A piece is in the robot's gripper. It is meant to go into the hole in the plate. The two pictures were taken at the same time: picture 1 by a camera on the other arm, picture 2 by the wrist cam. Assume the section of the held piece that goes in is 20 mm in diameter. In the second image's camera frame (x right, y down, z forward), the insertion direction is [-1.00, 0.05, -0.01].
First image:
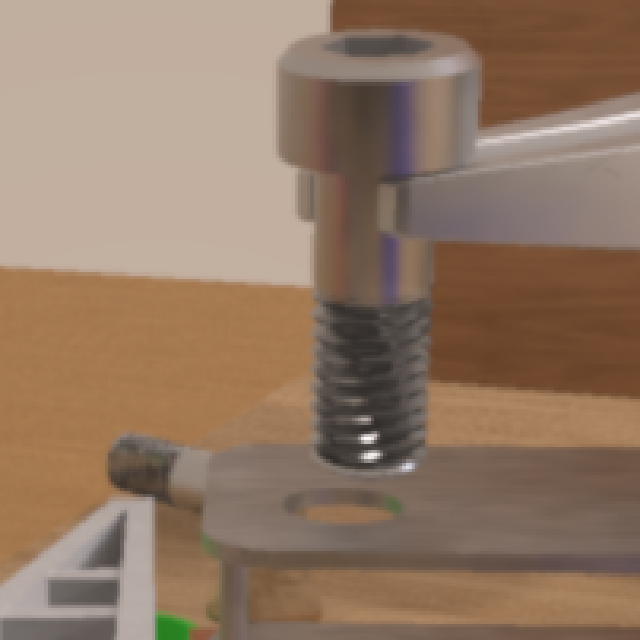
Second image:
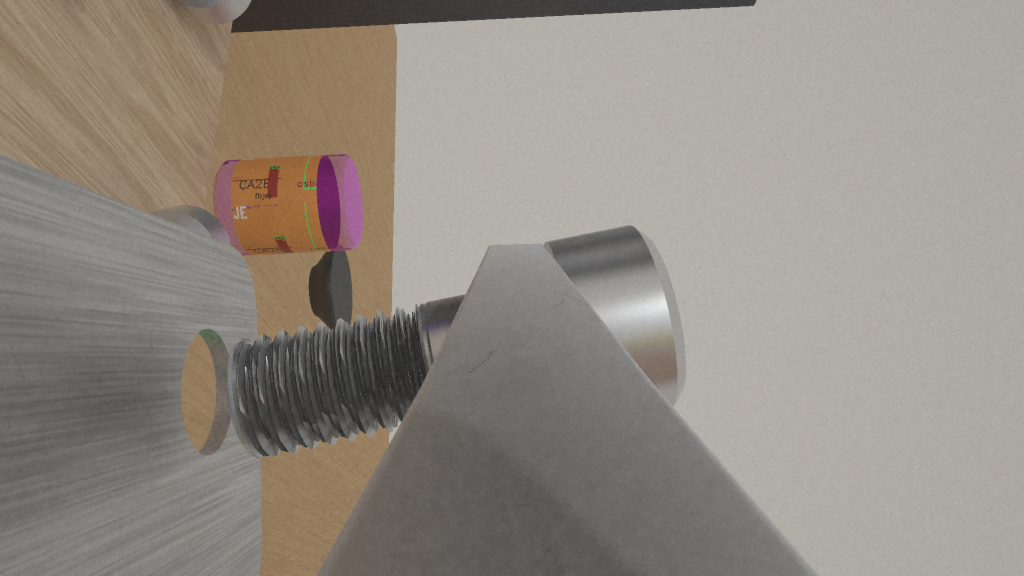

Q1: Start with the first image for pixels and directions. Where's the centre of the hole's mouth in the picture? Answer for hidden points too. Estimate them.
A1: (343, 505)
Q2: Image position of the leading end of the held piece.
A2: (368, 457)
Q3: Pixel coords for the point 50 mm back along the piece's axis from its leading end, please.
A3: (375, 163)
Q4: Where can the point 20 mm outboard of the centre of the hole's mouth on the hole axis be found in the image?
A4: (346, 389)
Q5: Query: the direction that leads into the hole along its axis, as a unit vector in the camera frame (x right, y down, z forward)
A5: [0.00, 0.94, 0.34]
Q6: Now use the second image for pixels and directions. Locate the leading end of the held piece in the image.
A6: (248, 399)
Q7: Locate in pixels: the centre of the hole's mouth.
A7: (209, 391)
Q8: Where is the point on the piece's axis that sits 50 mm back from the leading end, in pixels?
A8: (552, 336)
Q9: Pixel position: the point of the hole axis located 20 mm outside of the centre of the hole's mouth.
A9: (329, 384)
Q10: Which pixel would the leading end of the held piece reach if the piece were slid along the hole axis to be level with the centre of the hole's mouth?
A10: (199, 401)
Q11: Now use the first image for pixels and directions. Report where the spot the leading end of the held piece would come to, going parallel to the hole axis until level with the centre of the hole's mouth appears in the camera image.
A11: (366, 502)
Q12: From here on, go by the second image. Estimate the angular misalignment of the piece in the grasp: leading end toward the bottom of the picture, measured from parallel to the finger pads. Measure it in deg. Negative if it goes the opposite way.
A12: 8.4
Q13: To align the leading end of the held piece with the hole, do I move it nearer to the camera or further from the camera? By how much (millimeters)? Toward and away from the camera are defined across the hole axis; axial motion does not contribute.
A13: further, 4.0 mm
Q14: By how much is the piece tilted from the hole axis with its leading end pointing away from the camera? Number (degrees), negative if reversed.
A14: -0.9
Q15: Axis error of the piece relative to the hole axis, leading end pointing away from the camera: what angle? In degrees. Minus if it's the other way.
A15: -0.9
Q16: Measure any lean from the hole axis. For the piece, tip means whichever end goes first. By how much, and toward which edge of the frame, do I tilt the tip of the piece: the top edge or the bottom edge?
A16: 8.5° toward the top edge
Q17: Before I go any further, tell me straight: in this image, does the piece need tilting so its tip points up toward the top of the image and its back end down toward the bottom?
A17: Yes
